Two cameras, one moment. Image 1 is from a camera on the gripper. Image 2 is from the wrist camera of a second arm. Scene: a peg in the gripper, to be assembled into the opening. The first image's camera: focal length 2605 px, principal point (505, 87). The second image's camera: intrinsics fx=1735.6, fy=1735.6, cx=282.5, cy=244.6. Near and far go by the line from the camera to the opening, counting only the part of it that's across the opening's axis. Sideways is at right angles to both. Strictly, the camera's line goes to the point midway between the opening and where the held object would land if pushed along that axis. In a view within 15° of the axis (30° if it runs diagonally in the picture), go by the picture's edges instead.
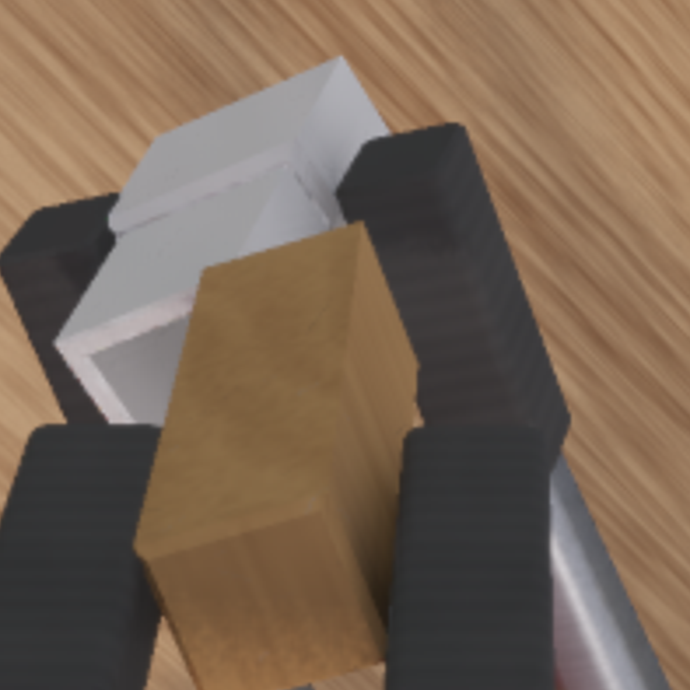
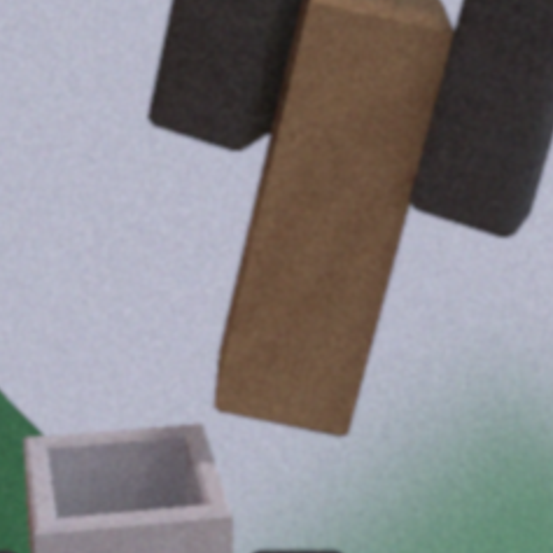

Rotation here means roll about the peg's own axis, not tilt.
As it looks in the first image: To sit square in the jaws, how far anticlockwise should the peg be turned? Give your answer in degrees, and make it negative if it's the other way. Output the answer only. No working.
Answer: -18

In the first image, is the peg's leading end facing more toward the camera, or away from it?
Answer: Away
